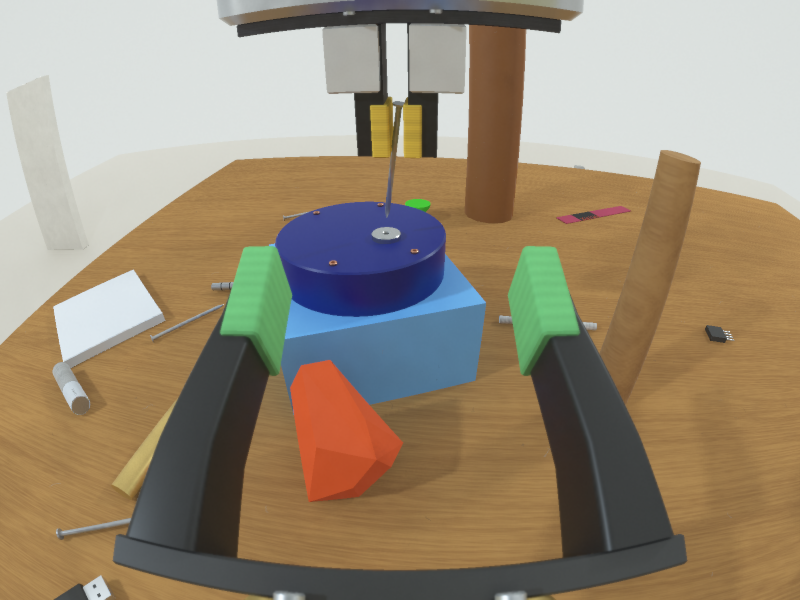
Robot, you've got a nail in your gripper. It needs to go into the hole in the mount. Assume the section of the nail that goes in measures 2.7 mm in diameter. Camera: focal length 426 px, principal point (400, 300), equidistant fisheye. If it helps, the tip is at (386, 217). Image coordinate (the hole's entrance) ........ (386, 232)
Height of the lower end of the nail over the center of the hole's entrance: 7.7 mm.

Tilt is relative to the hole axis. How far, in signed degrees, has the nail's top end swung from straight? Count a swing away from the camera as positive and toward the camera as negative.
-11°
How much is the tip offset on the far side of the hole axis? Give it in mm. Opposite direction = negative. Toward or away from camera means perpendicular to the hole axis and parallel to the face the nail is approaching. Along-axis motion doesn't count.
1.8
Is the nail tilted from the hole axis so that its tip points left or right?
Left
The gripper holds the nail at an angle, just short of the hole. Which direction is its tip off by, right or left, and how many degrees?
Left, 6 degrees
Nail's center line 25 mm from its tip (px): (391, 175)
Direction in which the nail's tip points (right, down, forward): [-0.11, 0.71, 0.70]
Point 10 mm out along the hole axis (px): (385, 215)
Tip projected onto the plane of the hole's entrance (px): (387, 231)
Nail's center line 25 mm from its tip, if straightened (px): (385, 172)
